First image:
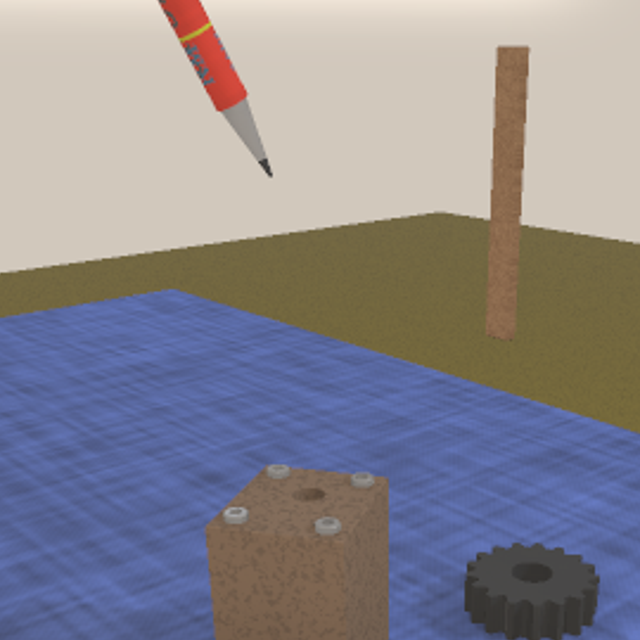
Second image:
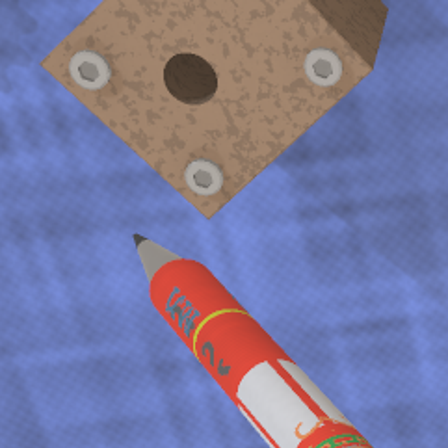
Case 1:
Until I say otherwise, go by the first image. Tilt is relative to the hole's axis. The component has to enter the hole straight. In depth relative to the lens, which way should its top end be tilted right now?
Away from the lens

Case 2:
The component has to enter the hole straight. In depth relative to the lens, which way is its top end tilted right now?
Toward the lens

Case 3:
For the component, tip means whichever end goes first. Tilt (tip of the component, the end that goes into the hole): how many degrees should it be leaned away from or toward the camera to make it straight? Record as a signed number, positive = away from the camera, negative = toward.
-11°

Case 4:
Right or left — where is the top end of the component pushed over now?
It is pushed over to the left.

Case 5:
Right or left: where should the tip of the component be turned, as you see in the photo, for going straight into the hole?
left

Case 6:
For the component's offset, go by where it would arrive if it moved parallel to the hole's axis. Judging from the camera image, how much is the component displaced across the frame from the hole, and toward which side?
5.2 mm toward the left

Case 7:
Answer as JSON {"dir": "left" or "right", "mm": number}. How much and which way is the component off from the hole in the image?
{"dir": "left", "mm": 5.2}

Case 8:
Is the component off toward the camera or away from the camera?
toward the camera

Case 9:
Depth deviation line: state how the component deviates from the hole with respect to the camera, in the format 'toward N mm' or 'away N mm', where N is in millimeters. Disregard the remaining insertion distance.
toward 3.2 mm
